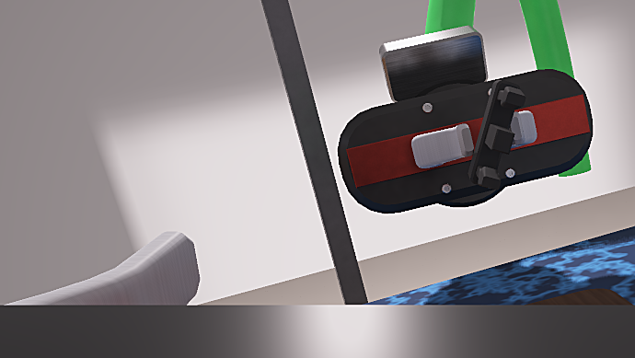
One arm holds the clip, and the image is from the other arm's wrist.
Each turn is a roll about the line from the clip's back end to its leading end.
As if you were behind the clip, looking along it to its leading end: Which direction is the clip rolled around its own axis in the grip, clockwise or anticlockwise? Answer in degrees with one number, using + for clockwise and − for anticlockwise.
-27.7
